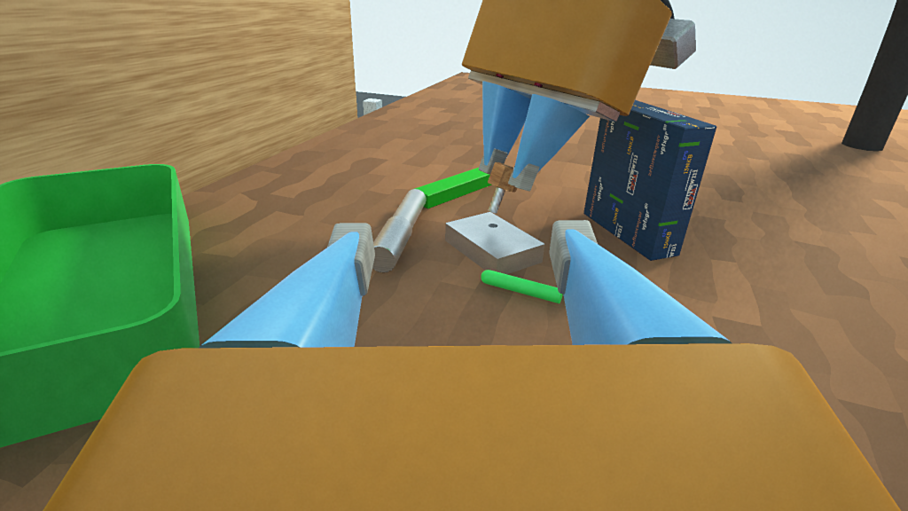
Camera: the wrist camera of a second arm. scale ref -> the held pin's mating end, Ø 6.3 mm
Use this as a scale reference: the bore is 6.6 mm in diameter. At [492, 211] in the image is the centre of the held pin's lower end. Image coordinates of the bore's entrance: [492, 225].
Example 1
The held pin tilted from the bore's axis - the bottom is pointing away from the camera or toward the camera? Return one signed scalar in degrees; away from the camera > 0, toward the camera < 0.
-15
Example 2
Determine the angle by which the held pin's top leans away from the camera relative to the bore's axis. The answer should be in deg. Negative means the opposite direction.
15
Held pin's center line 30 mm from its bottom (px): [508, 169]
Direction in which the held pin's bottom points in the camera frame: [-0.33, 0.91, 0.26]
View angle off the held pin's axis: 81 degrees
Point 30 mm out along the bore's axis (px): [496, 184]
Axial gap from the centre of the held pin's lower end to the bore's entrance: 10.6 mm
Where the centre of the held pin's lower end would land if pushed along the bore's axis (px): [491, 226]
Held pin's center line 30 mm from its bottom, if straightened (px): [495, 168]
